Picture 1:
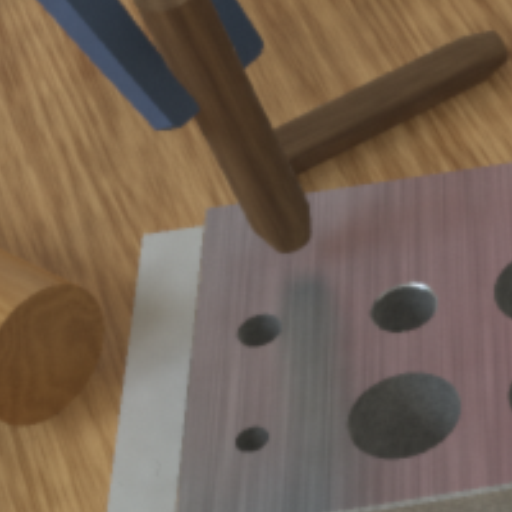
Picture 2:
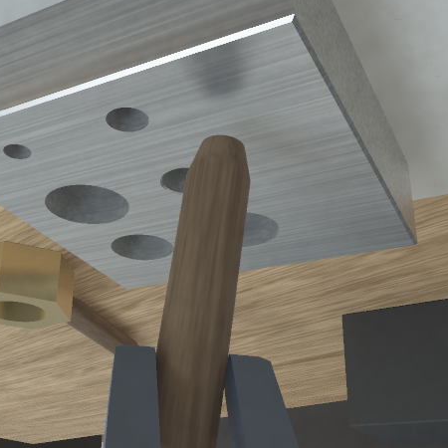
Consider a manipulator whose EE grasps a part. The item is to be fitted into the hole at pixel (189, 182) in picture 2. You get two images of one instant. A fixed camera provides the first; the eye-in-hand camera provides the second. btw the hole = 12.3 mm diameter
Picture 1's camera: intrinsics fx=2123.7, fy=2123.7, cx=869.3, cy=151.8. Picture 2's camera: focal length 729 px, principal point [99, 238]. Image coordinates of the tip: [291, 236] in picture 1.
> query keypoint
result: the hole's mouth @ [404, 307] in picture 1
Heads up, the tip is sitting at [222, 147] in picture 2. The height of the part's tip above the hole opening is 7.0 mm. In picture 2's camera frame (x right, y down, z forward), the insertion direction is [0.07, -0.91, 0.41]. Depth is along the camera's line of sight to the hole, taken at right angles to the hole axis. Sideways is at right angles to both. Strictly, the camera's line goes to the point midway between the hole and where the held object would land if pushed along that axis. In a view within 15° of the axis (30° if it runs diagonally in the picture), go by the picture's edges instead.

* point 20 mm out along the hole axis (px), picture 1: [382, 234]
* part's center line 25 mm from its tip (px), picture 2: [205, 266]
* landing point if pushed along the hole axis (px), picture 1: [299, 262]
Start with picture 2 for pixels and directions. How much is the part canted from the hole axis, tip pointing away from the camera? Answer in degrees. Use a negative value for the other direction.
1
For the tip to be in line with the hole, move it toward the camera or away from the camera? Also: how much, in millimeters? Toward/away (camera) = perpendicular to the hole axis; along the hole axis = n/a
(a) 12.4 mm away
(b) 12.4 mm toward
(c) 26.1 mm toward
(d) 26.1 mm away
d
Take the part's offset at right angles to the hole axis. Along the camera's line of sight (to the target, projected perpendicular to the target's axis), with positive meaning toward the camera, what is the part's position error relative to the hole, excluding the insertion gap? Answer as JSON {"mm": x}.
{"mm": 26.1}
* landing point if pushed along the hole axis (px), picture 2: [223, 116]
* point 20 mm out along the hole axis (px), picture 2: [187, 263]
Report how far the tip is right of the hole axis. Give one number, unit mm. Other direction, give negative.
6.8
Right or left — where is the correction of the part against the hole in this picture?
Left
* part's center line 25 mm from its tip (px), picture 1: [249, 153]
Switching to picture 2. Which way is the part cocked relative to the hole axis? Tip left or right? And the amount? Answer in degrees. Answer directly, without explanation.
7° right
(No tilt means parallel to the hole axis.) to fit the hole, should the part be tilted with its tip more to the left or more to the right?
left
